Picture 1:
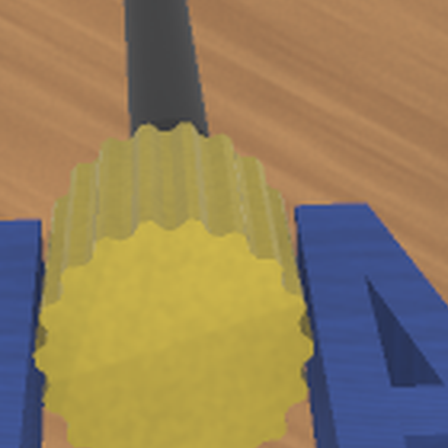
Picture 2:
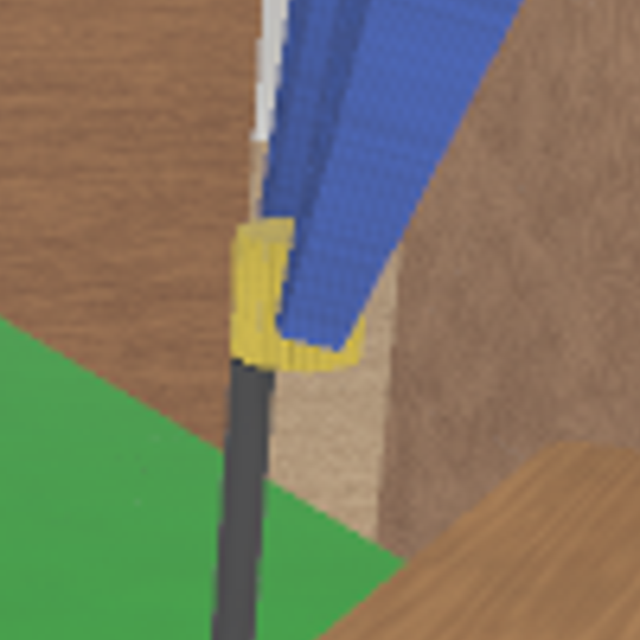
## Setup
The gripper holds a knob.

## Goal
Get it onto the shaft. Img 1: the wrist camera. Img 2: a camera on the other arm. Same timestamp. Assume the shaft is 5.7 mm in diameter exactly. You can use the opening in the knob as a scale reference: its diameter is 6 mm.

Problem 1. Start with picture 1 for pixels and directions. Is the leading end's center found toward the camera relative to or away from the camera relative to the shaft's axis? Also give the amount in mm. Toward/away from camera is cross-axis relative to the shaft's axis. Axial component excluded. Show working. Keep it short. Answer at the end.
Picture 1: leading end at (169, 239), shaft at (171, 157)
Picture 2: leading end at (296, 354), shaft at (253, 361)
Let g be the gap along the axis, d the offset away from picture 1's camera, and s the offset to the right in picture 1
s ≈ -0.7 mm
In picture 1 it looks 5.3 mm out along the axis: 0.39 g + 0.92 d + 0.01 s = 5.3
In picture 2 it looks 1.3 mm out along the axis: 0.97 g + 0.05 d + 0.24 s = 1.3
Solving: g = 1.2 mm, d = 5.2 mm
=> 5.2 mm away

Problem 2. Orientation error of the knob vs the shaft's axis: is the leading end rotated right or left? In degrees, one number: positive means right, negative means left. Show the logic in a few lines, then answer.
Leading end at (169, 239)
10 mm back along its center line: (172, 307)
If it were straight, that would be at (175, 312)
The difference has a component of 3.2 px left
At about 15.94 px/mm, that's 3.2 / 15.94 = 0.2 mm
Its rear end leans asin(0.2 / 10) = 1° that way, so its leading end points right
=> +1

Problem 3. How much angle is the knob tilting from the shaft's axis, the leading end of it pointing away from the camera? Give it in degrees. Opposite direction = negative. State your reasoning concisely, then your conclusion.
Leading end at (169, 239)
10 mm back along its center line: (172, 307)
If it were straight, that would be at (175, 312)
The difference has a component of 4.6 px toward the camera
At about 15.1 px/mm, that's 4.6 / 15.1 = 0.3 mm
Its rear end leans asin(0.3 / 10) = 2° that way, so its leading end points away from the camera
=> +2
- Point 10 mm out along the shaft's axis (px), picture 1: (178, 222)
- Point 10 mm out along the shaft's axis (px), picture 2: (258, 283)
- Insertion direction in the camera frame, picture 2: [-0.06, 0.96, 0.26]
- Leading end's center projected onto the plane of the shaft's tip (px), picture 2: (295, 363)
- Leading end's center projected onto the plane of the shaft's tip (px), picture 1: (168, 231)

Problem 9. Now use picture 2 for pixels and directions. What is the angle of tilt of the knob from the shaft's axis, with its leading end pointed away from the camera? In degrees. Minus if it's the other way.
+2

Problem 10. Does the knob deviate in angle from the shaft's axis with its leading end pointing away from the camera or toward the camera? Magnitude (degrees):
2° away
